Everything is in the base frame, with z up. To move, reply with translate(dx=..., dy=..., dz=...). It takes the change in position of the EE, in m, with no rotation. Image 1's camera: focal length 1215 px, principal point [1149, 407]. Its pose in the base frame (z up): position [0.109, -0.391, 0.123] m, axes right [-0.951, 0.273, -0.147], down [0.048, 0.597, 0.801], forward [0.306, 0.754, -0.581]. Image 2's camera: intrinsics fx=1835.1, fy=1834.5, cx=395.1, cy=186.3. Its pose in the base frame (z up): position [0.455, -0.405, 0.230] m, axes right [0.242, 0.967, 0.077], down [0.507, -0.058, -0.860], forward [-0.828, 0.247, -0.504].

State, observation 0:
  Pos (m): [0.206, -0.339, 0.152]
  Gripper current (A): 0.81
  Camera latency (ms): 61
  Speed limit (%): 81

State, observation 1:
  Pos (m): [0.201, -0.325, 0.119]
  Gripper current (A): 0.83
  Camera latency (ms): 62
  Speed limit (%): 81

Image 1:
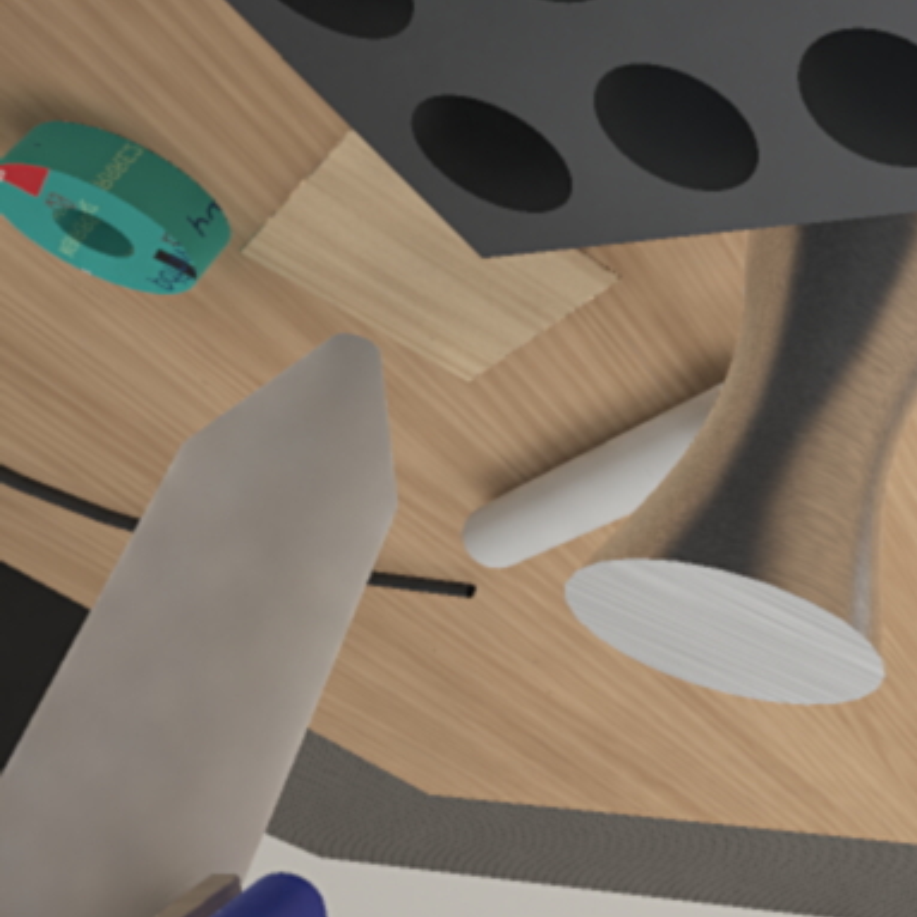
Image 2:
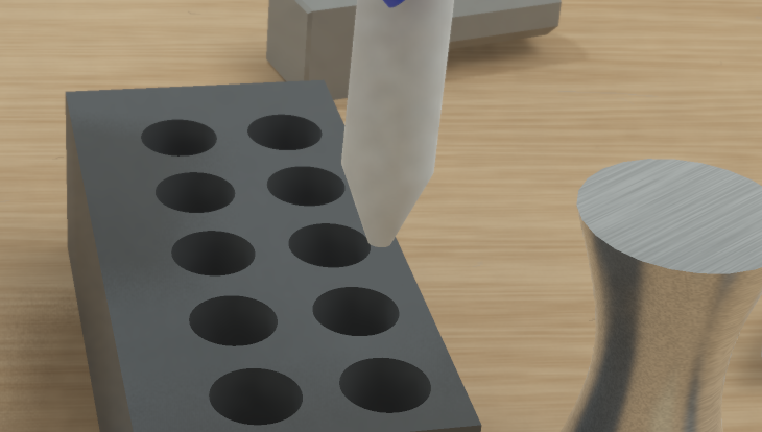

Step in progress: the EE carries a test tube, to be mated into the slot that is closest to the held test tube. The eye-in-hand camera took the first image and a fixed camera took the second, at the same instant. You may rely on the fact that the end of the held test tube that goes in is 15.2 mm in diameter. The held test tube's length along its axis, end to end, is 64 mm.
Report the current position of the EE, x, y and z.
[0.201, -0.325, 0.119]

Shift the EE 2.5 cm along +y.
translate(dx=0.000, dy=0.025, dz=0.000)

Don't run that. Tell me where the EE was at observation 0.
[0.206, -0.339, 0.152]

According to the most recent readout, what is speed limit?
81%

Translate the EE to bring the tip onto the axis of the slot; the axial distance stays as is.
translate(dx=0.003, dy=0.002, dz=0.000)
